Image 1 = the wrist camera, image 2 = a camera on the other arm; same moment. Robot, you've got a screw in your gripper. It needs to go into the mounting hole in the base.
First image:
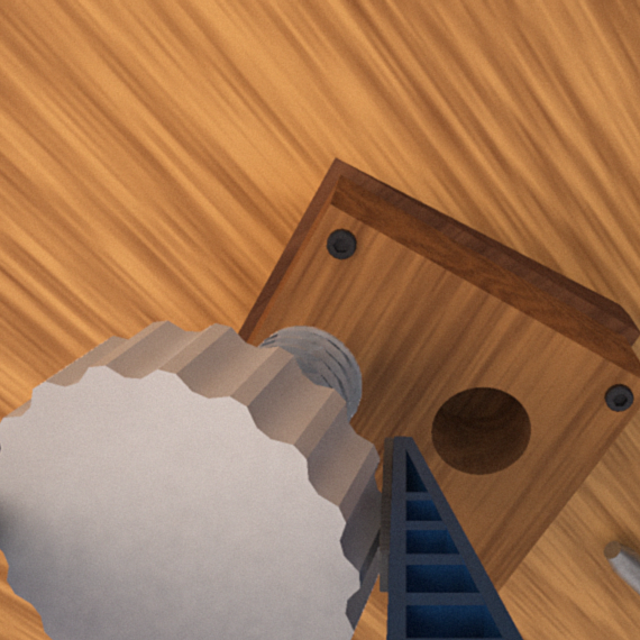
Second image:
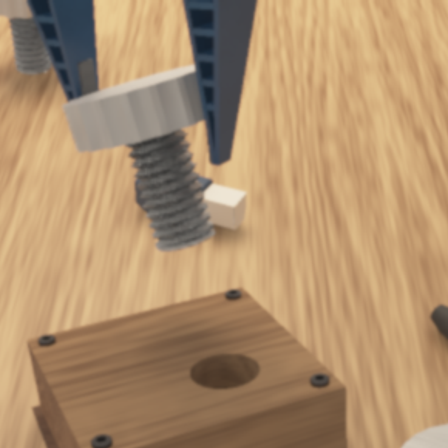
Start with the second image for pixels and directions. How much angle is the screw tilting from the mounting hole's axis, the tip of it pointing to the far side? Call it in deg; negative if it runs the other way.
-9

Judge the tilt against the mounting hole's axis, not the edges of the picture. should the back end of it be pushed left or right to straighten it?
right

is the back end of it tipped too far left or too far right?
left

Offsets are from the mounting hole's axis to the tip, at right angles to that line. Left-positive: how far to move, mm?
-8 mm

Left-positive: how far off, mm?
8 mm

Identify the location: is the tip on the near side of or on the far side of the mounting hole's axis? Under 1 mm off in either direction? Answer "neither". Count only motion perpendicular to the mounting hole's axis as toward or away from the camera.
Far side
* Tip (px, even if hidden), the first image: [309, 377]
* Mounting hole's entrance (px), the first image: [481, 431]
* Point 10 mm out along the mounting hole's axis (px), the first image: [485, 456]
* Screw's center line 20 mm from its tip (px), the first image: [262, 433]
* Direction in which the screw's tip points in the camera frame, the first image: [0.24, -0.36, 0.90]
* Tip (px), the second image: [186, 241]
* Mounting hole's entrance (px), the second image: [224, 370]
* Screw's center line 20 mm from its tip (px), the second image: [168, 180]
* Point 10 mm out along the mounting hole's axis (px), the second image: [222, 340]
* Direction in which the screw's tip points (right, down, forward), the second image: [0.26, 0.90, 0.36]
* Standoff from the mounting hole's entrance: 25 mm
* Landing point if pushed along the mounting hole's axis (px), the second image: [193, 313]
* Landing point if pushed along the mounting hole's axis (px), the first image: [322, 321]

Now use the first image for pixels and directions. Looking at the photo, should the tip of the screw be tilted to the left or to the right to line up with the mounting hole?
To the left.

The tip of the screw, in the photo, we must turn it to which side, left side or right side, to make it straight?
left
